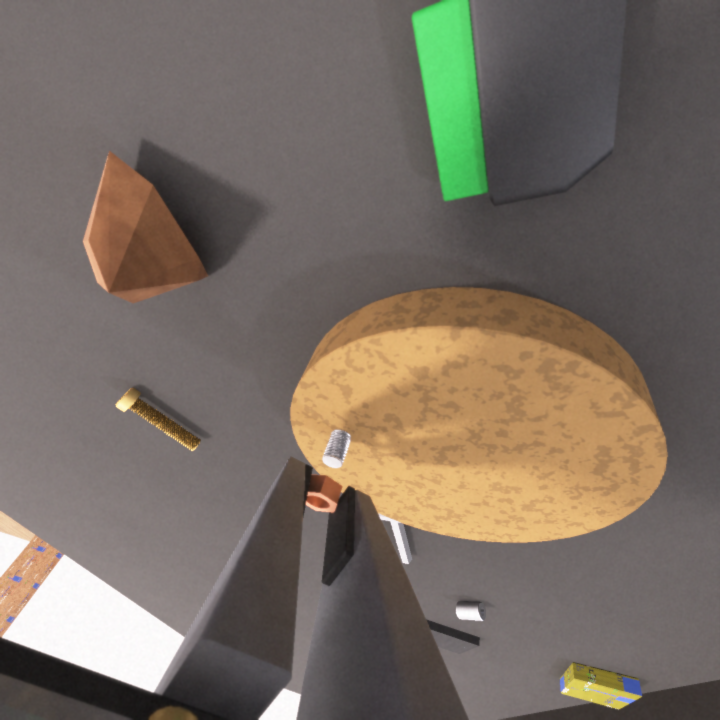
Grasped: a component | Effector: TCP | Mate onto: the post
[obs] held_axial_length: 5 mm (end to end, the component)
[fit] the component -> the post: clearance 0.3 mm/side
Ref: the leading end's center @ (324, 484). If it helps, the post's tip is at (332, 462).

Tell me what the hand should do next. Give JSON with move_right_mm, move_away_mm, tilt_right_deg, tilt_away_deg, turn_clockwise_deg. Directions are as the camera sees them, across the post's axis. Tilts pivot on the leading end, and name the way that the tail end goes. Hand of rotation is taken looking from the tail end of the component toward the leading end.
{"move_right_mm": 0.1, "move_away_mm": 0.1, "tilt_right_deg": 0, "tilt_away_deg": 0, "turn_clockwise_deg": 0}
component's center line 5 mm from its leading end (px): (317, 501)
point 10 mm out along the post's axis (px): (320, 495)
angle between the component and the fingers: 29°
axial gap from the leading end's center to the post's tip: 7 mm
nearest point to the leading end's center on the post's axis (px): (324, 484)
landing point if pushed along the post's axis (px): (331, 462)
